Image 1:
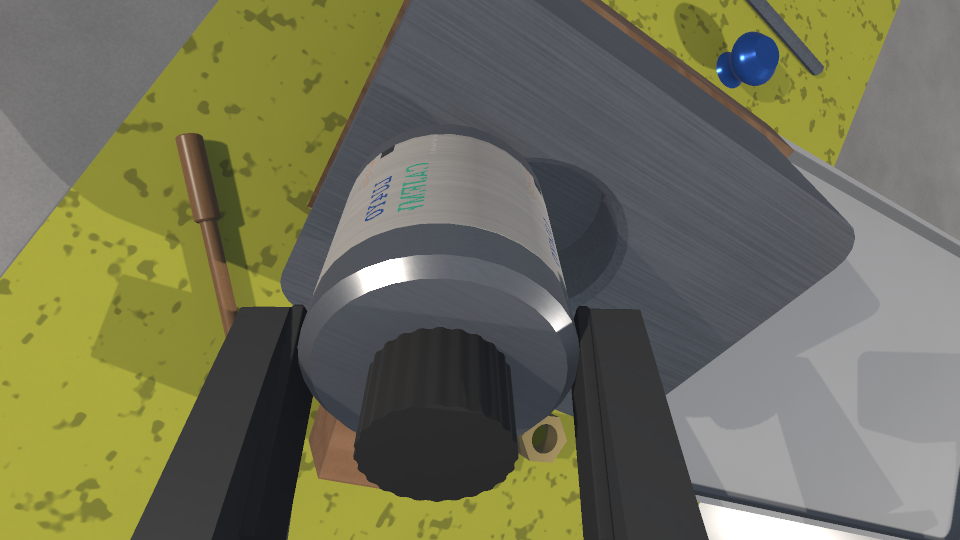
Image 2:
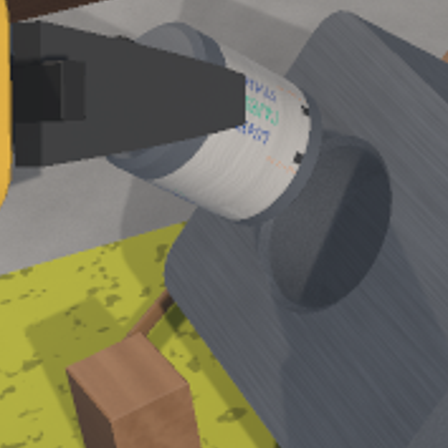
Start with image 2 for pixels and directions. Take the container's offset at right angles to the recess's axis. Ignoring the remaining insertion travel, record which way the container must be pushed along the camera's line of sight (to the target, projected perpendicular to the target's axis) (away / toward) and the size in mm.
Toward, 20.3 mm
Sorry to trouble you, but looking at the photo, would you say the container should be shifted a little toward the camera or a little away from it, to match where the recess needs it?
toward
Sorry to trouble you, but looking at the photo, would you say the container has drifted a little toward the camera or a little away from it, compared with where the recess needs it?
away
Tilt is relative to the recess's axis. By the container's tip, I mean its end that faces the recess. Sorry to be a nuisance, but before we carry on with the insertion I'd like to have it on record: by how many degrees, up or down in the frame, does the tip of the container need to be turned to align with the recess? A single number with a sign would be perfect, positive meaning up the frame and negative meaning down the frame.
+3°
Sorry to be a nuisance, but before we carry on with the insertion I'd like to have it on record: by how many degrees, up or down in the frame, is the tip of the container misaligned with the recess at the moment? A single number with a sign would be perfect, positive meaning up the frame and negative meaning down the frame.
-3°
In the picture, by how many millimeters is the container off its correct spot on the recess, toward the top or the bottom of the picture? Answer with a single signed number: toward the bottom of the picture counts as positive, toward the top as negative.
-10.3 mm
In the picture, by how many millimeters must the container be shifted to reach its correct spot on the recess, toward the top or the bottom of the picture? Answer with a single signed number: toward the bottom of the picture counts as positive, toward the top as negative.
+10.3 mm
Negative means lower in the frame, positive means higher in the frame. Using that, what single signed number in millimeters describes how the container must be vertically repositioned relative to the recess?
-10.3 mm
